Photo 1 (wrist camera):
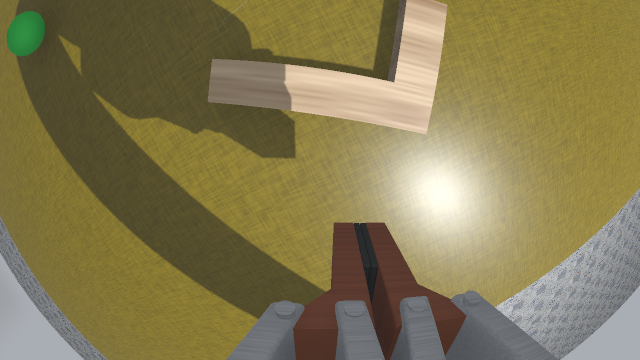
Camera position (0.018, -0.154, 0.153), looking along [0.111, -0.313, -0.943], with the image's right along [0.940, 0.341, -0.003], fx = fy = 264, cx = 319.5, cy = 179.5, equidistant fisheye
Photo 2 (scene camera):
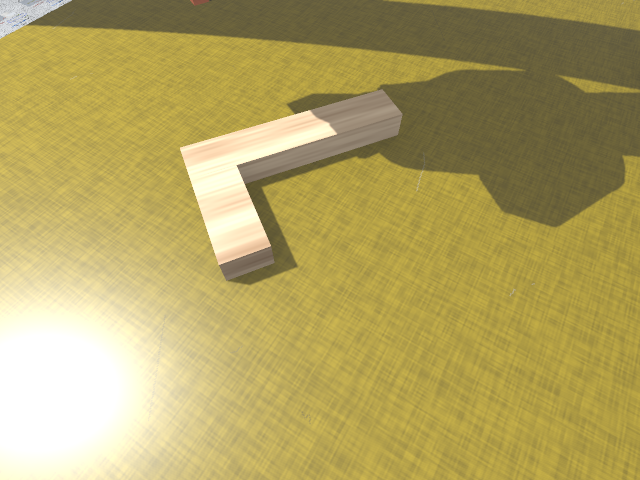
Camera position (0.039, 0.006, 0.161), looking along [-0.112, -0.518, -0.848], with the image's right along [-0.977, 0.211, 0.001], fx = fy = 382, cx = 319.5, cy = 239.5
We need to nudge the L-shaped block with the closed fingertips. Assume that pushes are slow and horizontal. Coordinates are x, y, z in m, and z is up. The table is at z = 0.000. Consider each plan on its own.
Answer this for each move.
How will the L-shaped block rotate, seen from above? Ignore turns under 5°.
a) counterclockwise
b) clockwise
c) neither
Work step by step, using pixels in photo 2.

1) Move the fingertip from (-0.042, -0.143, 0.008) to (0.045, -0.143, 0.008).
Center of mass: (278, 162)
Path: (404, 140) to (252, 163)
Looking along the push, its line passes 0.002 m right of the center of mass.
The fingertip meets that side 78° from head-on, so it slides along it, and the force ends up right of the center of mass.
That turns it counterclockwise.
Answer: a

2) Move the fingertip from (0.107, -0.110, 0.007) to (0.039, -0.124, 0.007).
Center of mass: (278, 162)
Path: (131, 234) to (267, 190)
Looking along the push, its line passes 0.015 m right of the center of mass.
Pushing on the right turns it counterclockwise.
Answer: a

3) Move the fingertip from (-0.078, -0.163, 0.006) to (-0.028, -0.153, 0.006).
Center of mass: (278, 162)
Path: (449, 110) to (375, 134)
The line of the push goes through the center of mass.
That leaves almost no lever to turn it.
Answer: c

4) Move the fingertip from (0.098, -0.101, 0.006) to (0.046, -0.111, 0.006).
Center of mass: (278, 162)
Path: (150, 249) to (257, 212)
Looking along the push, its line passes 0.026 m right of the center of mass.
Pushing on the right turns it counterclockwise.
Answer: a

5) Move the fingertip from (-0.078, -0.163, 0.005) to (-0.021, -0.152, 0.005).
Center of mass: (278, 162)
Path: (449, 111) to (363, 138)
Looking along the push, its line passes 0.001 m right of the center of mass.
That leaves almost no lever to turn it.
Answer: c

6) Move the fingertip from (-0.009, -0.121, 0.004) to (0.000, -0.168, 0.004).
Center of mass: (278, 162)
Path: (358, 182) to (322, 125)
Looking along the push, its line passes 0.035 m right of the center of mass.
Pushing on the right turns it counterclockwise.
Answer: a

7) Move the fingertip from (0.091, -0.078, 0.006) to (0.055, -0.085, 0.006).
Center of mass: (278, 162)
Path: (165, 290) to (245, 261)
Looking along the push, its line passes 0.050 m right of the center of mass.
Pushing on the right turns it counterclockwise.
Answer: a

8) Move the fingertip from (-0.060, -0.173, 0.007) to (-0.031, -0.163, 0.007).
Center of mass: (278, 162)
Path: (416, 102) to (376, 119)
The line of the push goes through the center of mass.
That leaves almost no lever to turn it.
Answer: c
